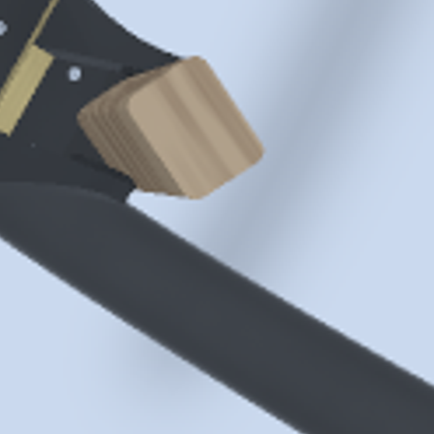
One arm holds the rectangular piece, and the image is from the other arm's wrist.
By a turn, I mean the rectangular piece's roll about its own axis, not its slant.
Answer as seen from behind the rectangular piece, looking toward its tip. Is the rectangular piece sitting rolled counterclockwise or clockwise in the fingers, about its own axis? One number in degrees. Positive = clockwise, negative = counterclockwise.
-26.8

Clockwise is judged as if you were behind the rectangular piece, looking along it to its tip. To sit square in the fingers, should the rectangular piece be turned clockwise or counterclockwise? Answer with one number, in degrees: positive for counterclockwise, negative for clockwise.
-26.8
